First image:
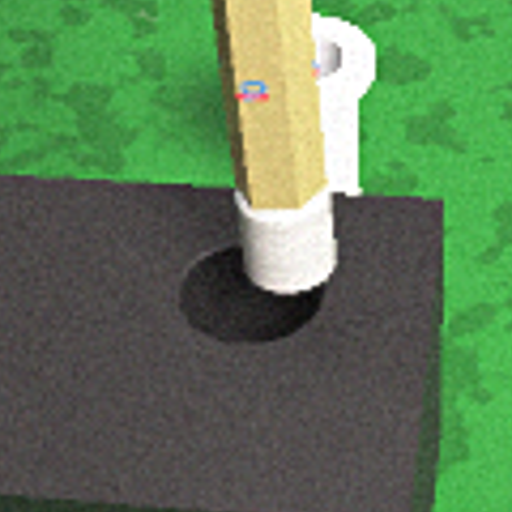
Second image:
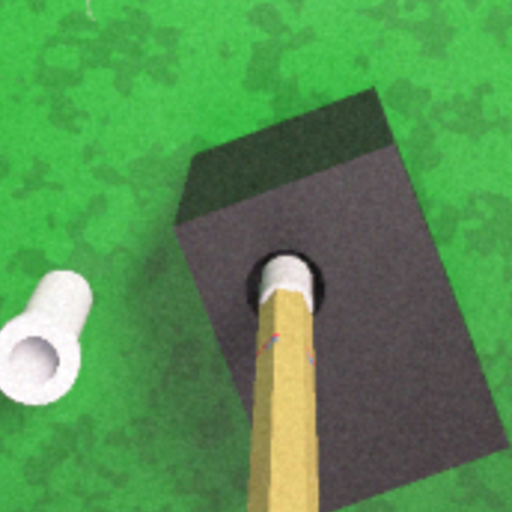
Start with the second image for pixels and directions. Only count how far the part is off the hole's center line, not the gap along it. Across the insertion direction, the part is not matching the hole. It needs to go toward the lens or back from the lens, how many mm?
Back from the lens, 5.0 mm.
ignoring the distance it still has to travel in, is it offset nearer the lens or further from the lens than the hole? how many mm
nearer the lens, 5.0 mm
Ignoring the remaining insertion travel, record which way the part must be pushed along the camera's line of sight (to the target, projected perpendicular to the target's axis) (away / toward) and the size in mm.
Away, 5.0 mm
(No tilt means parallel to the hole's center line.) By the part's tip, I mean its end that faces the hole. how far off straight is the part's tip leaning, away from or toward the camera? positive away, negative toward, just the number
-3.0°
